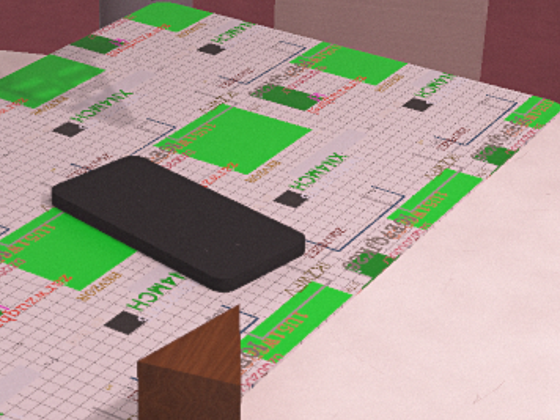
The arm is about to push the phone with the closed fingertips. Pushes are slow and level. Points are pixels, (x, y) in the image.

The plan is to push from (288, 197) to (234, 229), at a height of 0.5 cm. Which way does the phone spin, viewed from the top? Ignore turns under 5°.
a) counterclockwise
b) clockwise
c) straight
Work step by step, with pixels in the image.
In the image, it goes mostly left.
The center of mass is at (175, 219).
The push's line passes below the center of mass.
Pushing left, below the center of mass, turns it clockwise.
Answer: b
